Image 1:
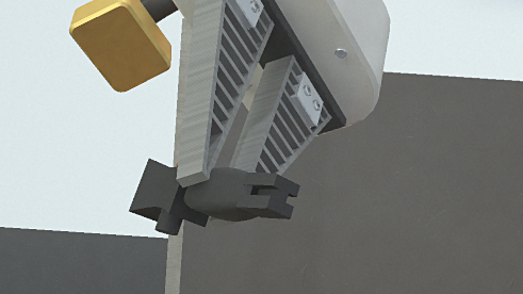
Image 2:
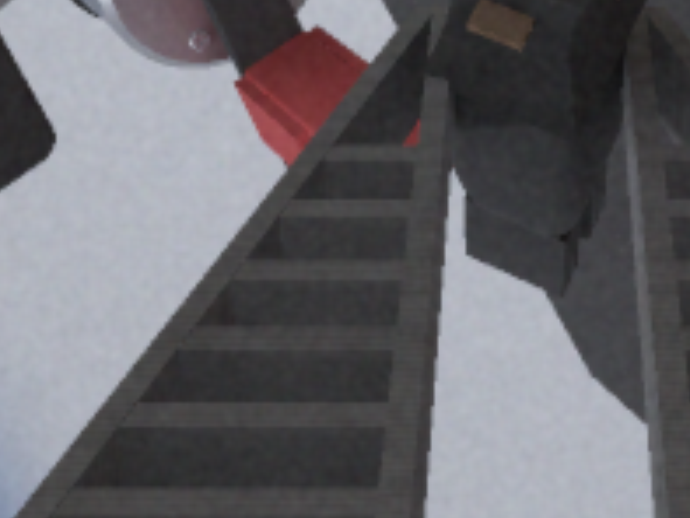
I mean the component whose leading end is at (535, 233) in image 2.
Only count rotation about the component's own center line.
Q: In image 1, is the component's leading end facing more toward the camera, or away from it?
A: toward

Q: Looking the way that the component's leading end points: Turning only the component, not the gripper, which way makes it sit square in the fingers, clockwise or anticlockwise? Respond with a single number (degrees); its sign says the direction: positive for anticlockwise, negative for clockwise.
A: 25

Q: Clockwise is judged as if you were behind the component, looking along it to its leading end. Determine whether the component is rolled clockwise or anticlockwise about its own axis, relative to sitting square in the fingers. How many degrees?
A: clockwise, 25 deg

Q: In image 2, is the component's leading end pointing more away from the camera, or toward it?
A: away

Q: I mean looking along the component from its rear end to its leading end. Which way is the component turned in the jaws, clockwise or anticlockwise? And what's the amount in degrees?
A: clockwise, 25 deg
